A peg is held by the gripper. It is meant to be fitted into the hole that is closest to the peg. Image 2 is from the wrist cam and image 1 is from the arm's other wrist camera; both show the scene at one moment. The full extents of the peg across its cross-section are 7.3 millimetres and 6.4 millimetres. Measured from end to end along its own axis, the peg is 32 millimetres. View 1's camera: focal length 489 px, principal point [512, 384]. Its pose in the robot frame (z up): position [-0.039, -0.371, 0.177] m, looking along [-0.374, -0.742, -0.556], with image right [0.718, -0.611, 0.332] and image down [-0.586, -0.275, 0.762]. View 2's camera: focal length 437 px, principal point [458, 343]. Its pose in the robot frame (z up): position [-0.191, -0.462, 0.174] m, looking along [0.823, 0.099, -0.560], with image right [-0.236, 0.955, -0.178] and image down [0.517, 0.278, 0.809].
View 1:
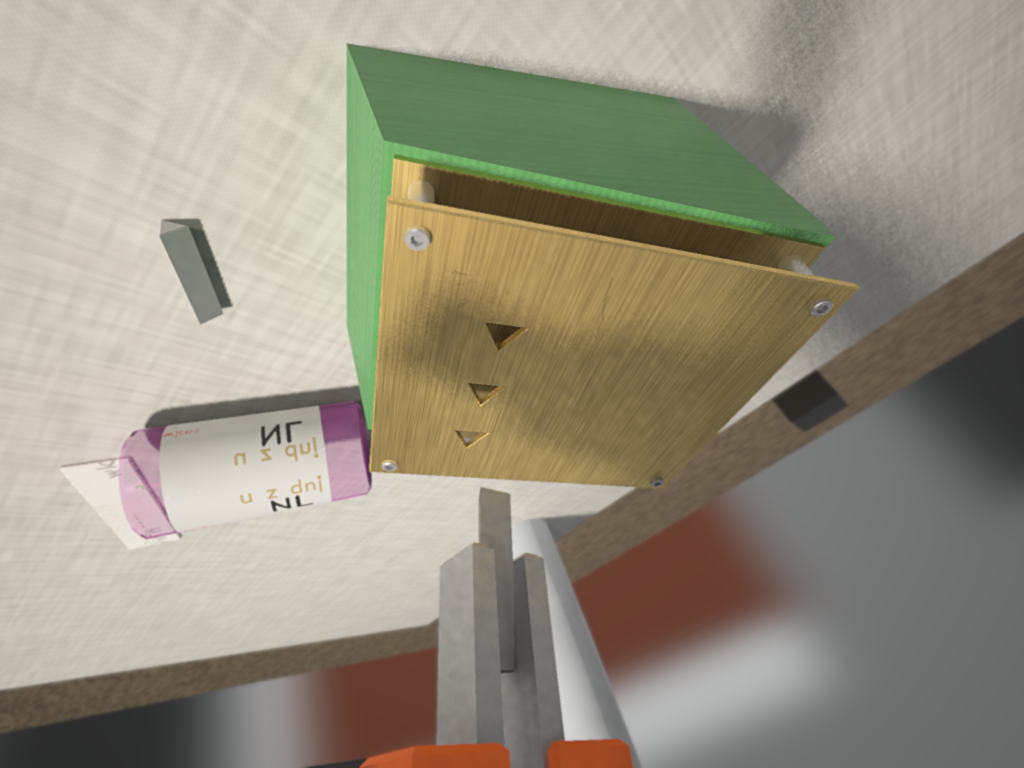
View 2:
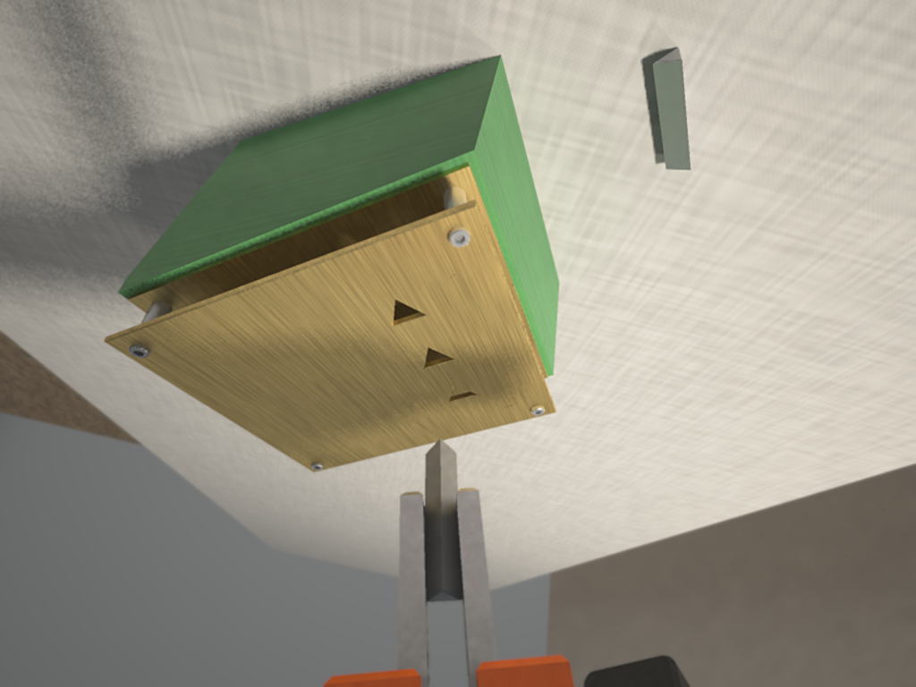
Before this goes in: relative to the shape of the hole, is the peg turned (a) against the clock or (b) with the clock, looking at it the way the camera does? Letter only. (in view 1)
b
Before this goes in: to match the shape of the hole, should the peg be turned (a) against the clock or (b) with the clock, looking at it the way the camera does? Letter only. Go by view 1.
a
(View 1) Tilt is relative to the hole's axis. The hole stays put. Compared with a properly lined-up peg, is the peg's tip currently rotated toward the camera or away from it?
The tip is rotated 6° toward the camera.
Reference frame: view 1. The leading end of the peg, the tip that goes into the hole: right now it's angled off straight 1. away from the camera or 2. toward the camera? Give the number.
2
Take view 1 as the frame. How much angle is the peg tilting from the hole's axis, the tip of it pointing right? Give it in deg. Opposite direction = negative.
+2
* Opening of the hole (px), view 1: [484, 392]
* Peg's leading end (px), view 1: [489, 492]
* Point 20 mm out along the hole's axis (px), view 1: [488, 464]
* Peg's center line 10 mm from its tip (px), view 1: [490, 542]
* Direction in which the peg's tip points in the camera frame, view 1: [-0.04, -0.83, 0.56]
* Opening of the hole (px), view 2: [435, 358]
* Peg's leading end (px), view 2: [440, 447]
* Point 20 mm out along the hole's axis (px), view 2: [439, 423]
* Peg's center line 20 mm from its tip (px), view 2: [441, 532]
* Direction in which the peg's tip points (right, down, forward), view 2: [-0.04, -0.69, 0.72]
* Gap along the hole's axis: 26.5 mm
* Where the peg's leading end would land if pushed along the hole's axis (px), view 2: [435, 358]
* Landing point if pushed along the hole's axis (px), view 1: [484, 392]
